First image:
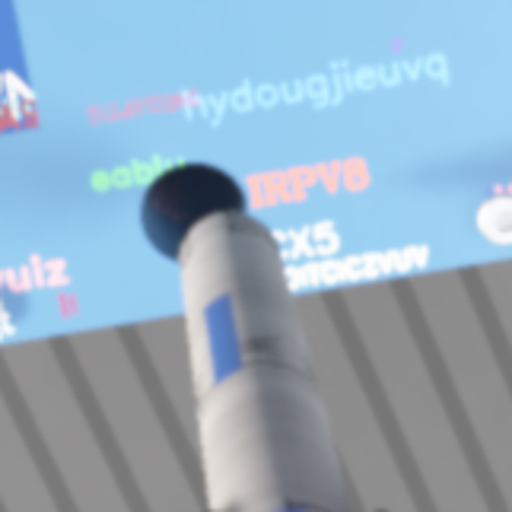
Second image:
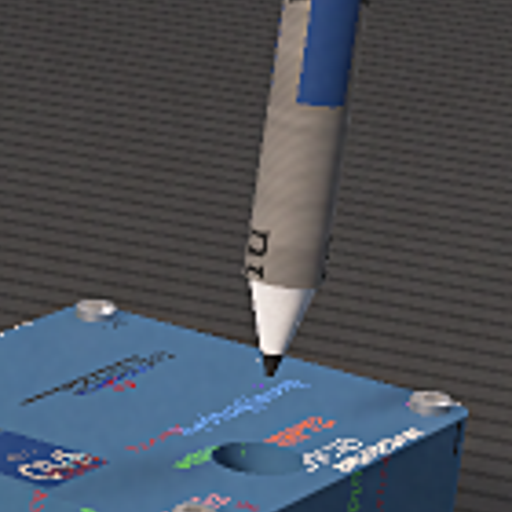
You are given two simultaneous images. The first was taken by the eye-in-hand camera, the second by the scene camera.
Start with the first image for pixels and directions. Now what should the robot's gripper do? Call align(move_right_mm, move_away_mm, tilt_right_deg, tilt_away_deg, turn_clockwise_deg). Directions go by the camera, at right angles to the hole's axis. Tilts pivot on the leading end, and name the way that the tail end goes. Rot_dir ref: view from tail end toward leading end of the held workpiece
align(-3.5, 2.5, -3, 0, 0)
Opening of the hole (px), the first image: [194, 214]
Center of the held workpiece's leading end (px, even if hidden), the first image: [223, 221]
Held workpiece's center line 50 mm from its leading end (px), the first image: [254, 381]
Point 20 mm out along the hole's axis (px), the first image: [194, 266]
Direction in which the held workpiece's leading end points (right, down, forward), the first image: [-0.05, -0.24, 0.97]
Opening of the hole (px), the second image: [258, 458]
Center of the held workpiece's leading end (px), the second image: [269, 375]
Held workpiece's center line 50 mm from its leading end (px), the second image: [322, 21]
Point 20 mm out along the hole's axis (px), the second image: [274, 323]
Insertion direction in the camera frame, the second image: [-0.06, 0.89, 0.45]
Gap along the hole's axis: 10.9 mm
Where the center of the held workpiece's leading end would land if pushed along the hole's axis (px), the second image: [260, 448]
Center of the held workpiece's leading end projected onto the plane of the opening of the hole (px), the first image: [222, 194]
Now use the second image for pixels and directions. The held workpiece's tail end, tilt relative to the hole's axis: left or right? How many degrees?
Right, 2°
